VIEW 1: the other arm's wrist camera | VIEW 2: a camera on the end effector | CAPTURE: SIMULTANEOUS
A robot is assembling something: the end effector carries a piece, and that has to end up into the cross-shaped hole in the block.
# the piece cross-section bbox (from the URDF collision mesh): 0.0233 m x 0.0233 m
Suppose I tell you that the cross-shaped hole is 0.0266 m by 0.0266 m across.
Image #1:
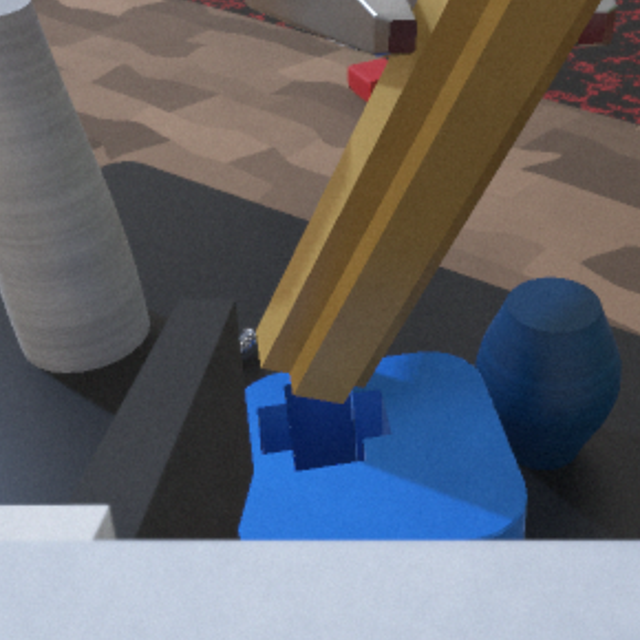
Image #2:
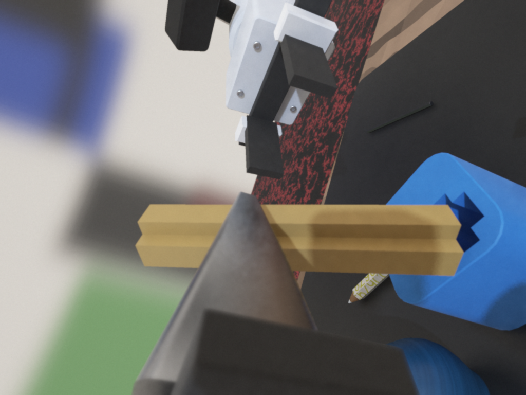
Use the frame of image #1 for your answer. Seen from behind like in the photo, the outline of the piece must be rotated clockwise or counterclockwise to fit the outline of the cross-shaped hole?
clockwise

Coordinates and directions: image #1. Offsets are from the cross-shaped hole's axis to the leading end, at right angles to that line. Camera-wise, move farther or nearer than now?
Nearer

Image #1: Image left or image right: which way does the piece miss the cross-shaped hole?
Image left

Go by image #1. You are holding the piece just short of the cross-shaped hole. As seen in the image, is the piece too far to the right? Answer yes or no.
No

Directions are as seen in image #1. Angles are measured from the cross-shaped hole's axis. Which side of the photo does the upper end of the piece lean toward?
The right.
